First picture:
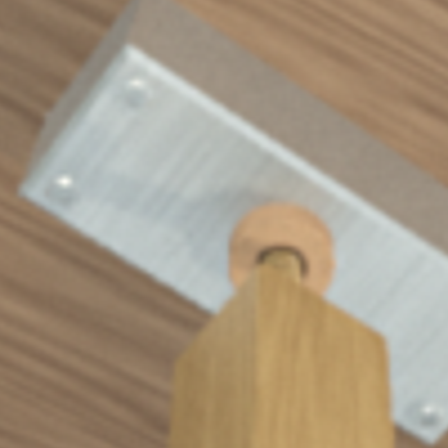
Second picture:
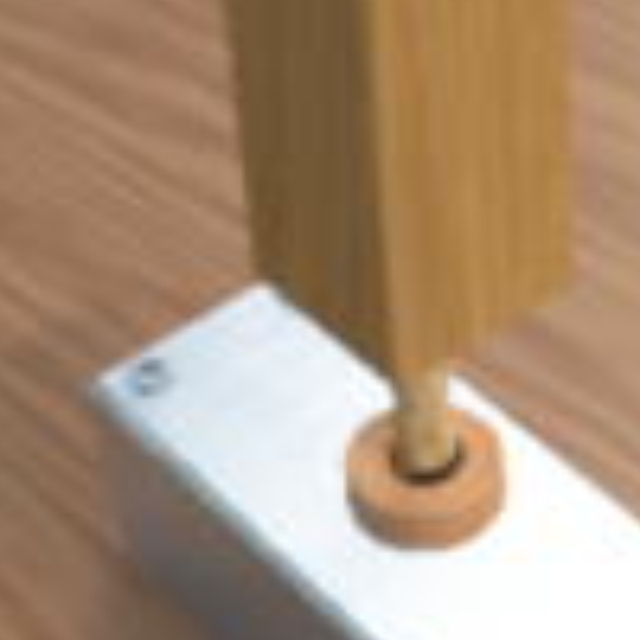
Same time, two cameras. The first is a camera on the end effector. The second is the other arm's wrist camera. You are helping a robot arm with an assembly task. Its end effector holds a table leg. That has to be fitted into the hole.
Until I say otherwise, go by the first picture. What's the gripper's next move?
It's lined up and straight, so push it straight in.
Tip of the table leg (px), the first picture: (281, 266)
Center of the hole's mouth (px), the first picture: (281, 268)
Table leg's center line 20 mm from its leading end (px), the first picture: (280, 340)
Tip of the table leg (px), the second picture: (425, 451)
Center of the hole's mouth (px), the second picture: (424, 455)
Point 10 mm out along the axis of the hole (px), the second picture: (419, 384)
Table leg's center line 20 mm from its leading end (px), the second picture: (414, 303)
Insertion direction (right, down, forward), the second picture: [0.04, 0.67, 0.74]
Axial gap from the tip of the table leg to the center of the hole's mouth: 0.0002 m
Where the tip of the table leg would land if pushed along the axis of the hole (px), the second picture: (425, 452)
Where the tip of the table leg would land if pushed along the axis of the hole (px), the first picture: (281, 265)
